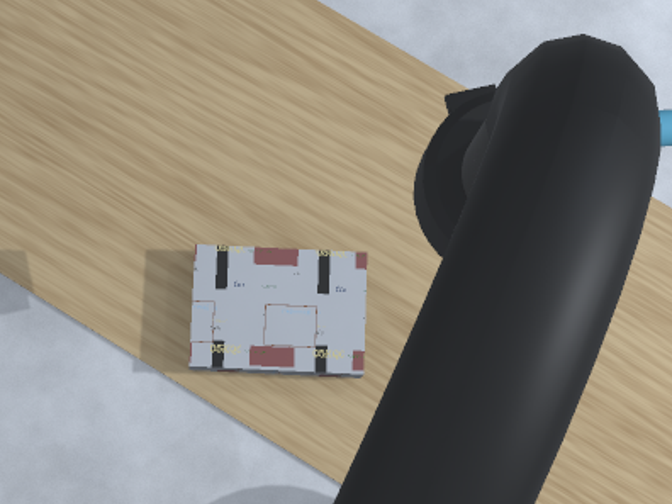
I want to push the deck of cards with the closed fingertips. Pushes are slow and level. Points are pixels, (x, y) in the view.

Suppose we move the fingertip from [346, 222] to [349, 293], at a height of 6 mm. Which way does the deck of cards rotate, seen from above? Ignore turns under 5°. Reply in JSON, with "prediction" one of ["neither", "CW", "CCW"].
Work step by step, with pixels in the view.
In the view, it goes mostly down.
The center of mass is at [278, 311].
The push's line passes right of the center of mass.
Pushing down, right of the center of mass, turns it clockwise.
Answer: {"prediction": "CW"}
